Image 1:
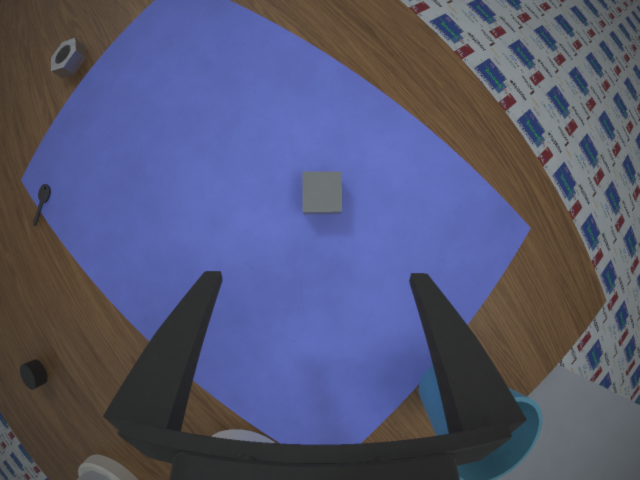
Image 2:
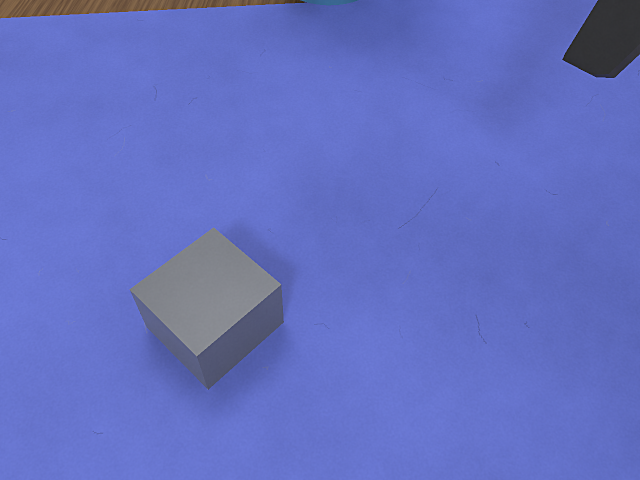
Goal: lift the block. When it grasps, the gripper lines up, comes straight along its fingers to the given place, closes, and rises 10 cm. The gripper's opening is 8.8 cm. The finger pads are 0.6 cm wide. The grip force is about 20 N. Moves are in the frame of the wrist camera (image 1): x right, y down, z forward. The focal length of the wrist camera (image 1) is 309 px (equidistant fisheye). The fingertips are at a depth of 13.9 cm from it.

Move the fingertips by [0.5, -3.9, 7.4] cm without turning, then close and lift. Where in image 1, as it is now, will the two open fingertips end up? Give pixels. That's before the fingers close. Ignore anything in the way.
[261, 207] and [387, 209]

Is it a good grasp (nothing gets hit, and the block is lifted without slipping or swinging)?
Yes.
